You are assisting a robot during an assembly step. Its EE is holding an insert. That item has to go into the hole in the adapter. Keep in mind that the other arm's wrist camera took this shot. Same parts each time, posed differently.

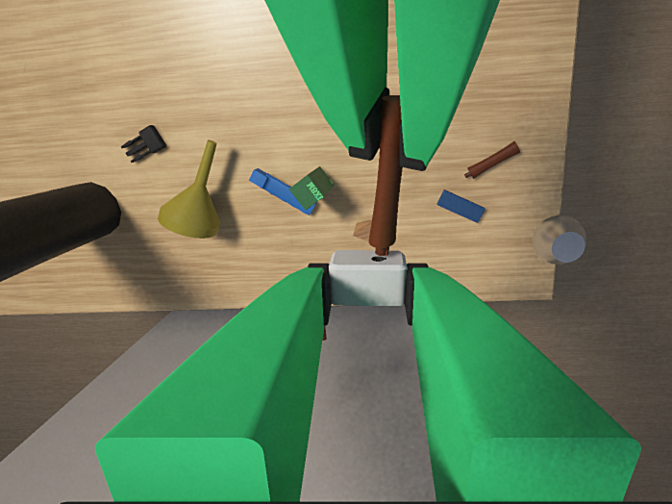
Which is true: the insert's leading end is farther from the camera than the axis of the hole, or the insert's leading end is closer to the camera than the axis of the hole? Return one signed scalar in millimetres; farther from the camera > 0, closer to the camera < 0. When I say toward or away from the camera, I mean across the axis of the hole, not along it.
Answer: 0.7

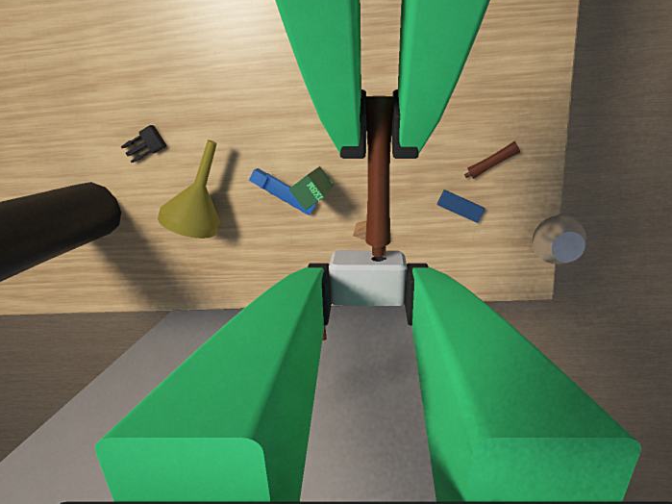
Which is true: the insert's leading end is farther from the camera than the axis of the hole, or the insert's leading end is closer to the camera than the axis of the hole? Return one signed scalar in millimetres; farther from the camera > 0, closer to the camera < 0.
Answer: 0.0

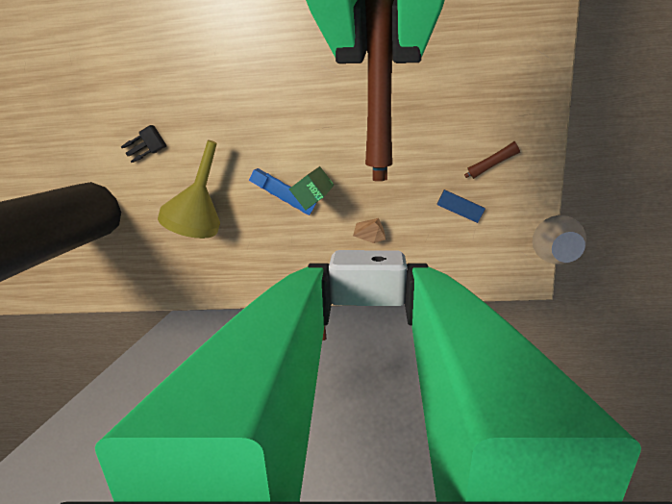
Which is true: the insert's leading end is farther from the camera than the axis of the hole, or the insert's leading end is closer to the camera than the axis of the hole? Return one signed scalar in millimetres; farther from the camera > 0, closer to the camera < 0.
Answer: -0.2
